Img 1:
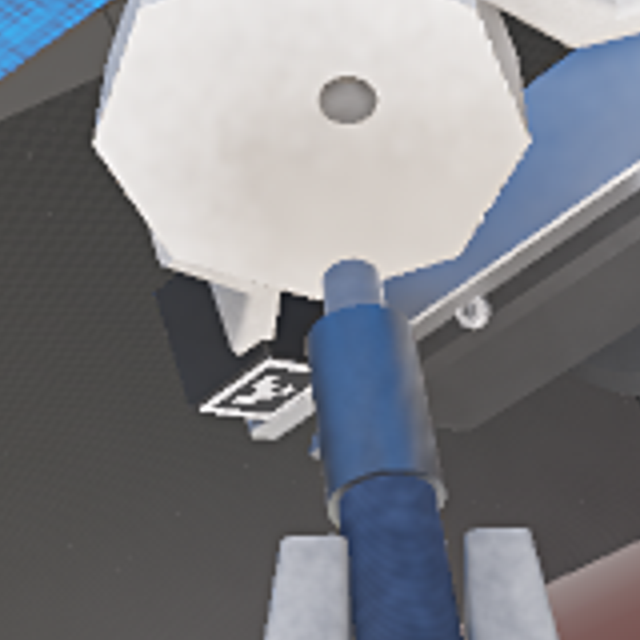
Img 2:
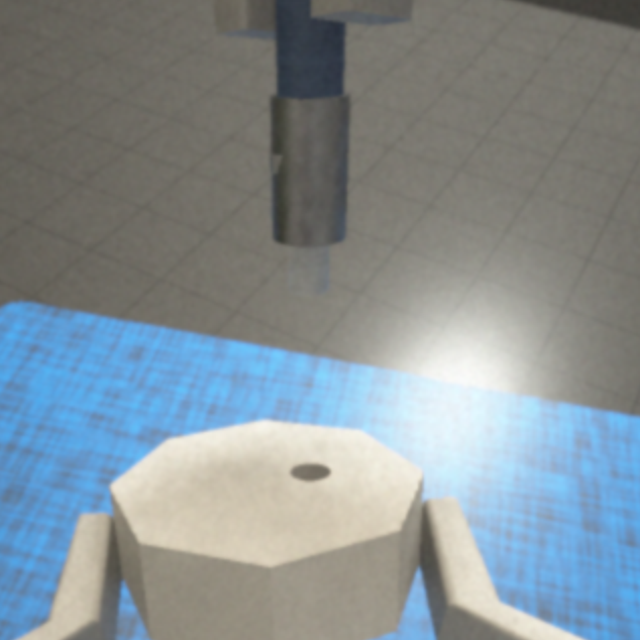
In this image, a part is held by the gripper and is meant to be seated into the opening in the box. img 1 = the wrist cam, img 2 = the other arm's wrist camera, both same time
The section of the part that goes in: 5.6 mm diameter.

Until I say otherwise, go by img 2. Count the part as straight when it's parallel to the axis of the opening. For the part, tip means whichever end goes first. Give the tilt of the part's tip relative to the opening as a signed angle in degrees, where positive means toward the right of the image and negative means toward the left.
-2°

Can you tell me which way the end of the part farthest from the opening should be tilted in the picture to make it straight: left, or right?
Left

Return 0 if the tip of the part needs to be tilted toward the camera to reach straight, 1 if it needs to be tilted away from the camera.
0

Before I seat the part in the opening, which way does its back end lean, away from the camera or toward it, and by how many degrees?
Toward the camera, by 8 degrees.

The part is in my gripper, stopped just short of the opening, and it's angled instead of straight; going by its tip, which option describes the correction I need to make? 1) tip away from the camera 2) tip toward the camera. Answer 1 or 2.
2
